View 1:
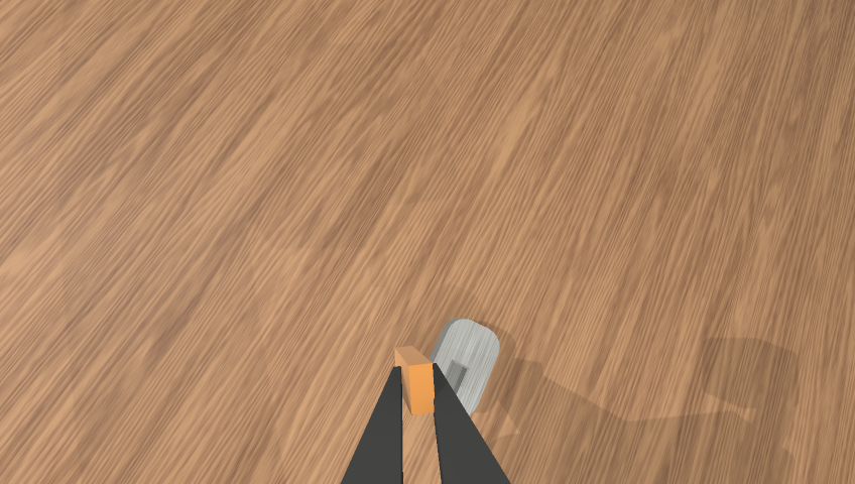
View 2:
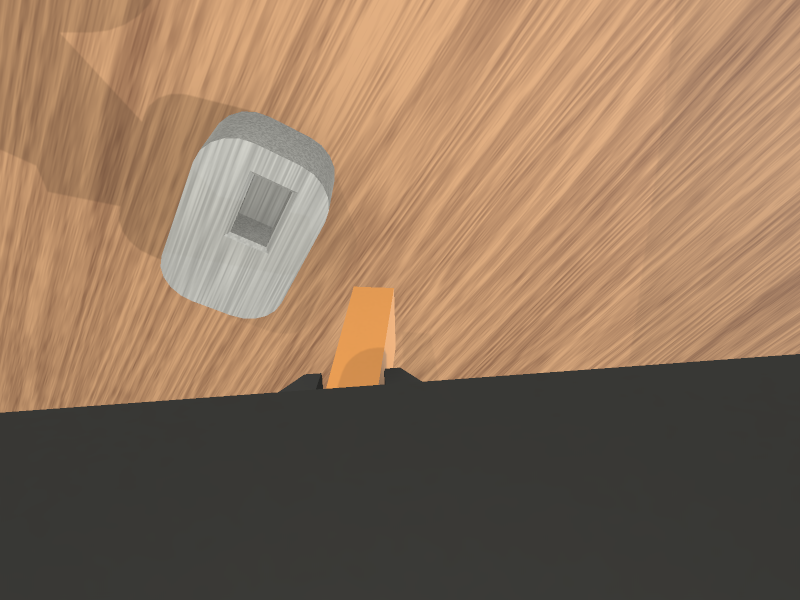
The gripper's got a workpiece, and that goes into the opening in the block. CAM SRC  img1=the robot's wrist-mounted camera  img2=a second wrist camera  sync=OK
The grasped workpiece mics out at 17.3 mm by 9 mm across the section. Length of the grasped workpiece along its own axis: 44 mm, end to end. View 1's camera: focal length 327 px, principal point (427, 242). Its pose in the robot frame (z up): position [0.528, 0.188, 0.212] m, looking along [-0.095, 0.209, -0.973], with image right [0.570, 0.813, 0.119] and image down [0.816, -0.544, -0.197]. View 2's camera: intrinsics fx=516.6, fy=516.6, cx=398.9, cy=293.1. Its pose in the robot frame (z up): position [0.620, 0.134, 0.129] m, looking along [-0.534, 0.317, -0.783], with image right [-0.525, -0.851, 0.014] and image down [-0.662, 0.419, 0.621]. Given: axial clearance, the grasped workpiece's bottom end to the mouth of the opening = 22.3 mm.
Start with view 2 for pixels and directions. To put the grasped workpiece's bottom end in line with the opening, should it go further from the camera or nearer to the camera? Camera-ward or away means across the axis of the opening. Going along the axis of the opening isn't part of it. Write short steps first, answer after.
View 2: tip at (375, 318), opening at (259, 214)
View 1: tip at (404, 364), opening at (453, 380)
Let g be the gap along the axis, d the offset away from view 2's camera, and s the offset to the right in view 2
s ≈ 31.3 mm
In view 2 it looks 11.9 mm out along the axis: 0.54 g + 0.82 d - 0.18 s = 11.9
In view 1 it looks -22.2 mm out along the axis: 0.28 g - 0.55 d - 0.79 s = -22.2
Solving: g = 22.2 mm, d = 6.7 mm
=> nearer
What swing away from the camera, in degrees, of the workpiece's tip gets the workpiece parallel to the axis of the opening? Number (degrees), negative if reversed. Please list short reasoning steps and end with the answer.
If it were straight, the workpiece would be seen about 41° from end-on
It's seen about 39° from end-on
Its back end leans 41 - 39 = 2° nearer to the camera, so its tip points further from the camera
=> -2
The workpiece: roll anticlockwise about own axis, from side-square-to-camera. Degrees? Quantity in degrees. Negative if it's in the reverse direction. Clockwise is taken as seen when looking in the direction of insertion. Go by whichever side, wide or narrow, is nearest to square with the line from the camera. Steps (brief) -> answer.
Across its tip, its midline runs from (356, 317) to (394, 318)
Square to the camera, that would run from (356, 314) to (394, 321)
So it's rolled about 11° anticlockwise
=> 11
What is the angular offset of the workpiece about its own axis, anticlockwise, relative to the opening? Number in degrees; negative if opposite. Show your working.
Across its tip, its midline runs from (356, 317) to (394, 318)
Matched to the opening, that would run from (358, 309) to (392, 326)
So it's rolled about 30° anticlockwise
=> 30
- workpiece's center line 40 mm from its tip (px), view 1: (420, 385)
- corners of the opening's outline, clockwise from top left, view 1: (452, 361), (467, 369), (454, 400), (439, 392)
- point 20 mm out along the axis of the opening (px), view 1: (461, 389)
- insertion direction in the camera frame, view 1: [-0.12, 0.20, 0.97]
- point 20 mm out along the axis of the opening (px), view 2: (241, 261)
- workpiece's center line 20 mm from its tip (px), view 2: (363, 380)
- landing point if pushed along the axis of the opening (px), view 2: (377, 262)
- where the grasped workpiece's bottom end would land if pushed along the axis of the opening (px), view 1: (402, 357)
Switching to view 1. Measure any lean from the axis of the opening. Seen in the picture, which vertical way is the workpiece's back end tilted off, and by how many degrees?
Down, 2°
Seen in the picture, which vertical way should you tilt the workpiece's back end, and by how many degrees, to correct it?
Up, 2°
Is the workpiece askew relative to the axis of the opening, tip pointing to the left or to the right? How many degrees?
left, 6°
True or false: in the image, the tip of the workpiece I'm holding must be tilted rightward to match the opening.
True
